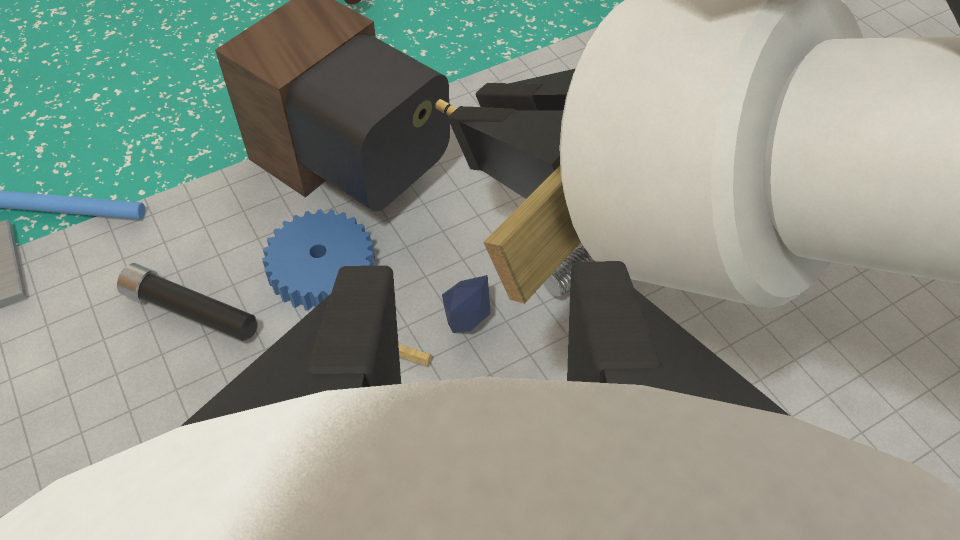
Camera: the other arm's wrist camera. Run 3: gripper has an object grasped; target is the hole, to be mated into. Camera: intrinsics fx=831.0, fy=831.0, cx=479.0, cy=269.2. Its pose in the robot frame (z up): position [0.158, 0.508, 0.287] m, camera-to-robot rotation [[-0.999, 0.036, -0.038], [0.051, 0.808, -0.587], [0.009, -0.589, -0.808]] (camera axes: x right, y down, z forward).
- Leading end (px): x=437, y=103
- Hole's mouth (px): x=422, y=113
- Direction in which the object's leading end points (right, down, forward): [-0.79, -0.51, 0.35]
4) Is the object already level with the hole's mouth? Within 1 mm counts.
No
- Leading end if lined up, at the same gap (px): x=437, y=122
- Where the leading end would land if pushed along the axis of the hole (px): x=421, y=94
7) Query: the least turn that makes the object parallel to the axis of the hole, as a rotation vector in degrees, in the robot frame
[0, 0, 0]
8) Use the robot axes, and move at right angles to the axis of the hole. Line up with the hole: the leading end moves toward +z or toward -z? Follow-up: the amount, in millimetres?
8.6 mm -z
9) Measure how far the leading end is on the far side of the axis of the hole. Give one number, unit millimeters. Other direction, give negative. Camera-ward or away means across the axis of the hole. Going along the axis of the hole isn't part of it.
-6.6
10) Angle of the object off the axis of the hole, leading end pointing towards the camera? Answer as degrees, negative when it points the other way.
0
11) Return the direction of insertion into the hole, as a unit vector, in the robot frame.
[0.75, -0.66, 0.00]
